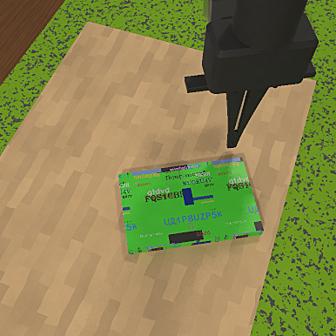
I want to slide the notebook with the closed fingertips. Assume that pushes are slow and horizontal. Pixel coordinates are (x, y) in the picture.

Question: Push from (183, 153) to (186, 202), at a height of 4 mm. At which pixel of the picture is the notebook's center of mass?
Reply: (187, 203)

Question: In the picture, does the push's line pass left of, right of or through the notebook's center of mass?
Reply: Through it

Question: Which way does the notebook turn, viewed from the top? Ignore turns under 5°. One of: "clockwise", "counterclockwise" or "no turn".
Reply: no turn
